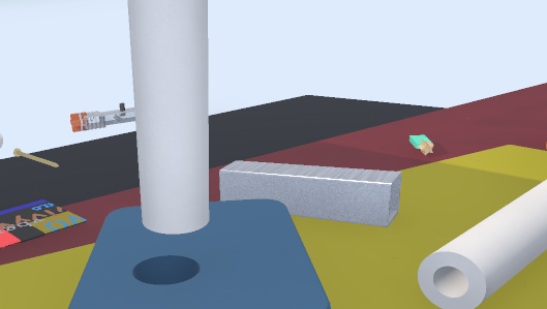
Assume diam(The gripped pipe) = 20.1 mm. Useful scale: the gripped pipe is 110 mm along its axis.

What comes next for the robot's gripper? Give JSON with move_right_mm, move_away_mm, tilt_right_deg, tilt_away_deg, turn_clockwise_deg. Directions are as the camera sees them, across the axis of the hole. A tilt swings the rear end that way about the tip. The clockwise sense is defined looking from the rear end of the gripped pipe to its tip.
{"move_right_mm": -4.1, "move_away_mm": 3.4, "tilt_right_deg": -2, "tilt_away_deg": 4, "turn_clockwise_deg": 0}
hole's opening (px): (166, 269)
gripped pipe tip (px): (175, 219)
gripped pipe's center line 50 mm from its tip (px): (169, 45)
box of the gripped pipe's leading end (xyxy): [142, 206, 209, 234]
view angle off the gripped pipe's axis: 65 degrees
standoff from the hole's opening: 18 mm
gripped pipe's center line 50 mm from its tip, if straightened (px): (162, 44)
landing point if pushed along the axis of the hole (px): (179, 273)
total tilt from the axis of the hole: 5 degrees
